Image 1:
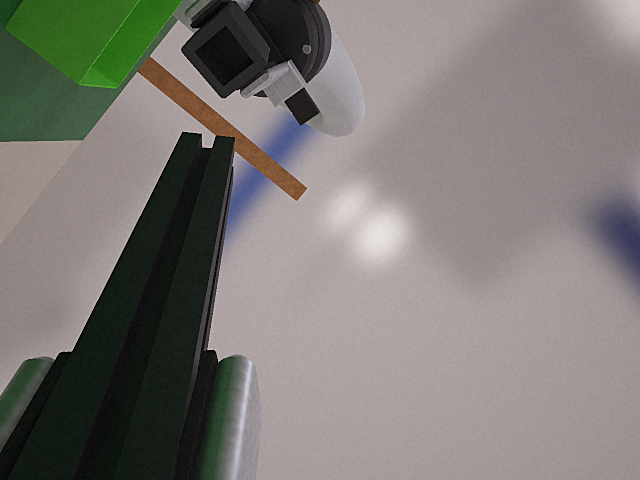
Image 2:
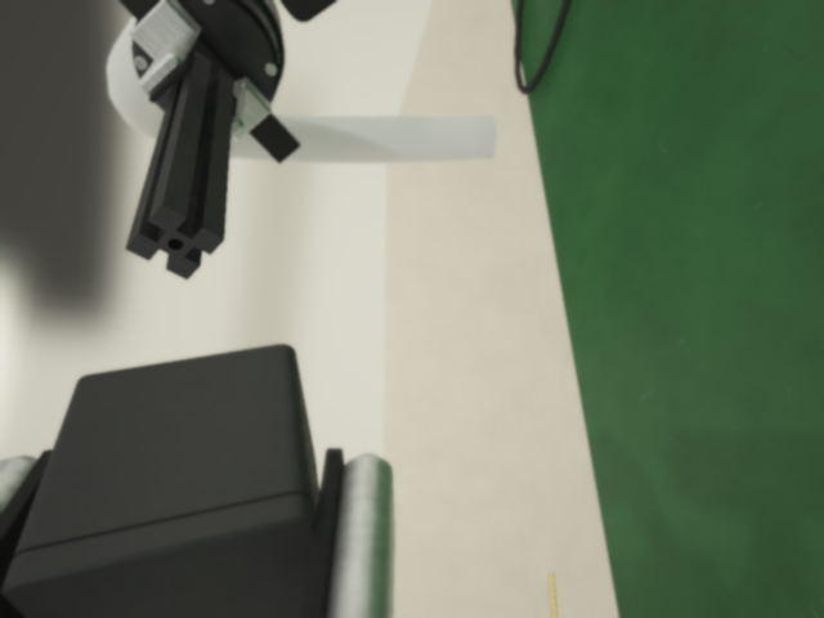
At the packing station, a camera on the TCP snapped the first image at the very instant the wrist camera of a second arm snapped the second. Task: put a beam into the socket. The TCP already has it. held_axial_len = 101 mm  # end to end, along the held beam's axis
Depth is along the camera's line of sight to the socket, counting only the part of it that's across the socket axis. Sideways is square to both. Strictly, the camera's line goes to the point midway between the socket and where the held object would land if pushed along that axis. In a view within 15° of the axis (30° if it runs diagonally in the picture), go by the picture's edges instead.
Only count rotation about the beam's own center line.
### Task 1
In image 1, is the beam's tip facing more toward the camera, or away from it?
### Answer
away
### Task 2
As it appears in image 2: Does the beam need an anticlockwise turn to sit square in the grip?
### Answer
no
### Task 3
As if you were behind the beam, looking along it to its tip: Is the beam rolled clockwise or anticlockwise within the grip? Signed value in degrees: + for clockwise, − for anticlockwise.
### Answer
8
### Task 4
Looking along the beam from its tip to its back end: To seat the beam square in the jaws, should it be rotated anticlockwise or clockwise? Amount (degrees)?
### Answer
8° clockwise
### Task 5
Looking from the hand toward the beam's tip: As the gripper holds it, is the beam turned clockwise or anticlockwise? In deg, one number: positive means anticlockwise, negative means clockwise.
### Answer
-8
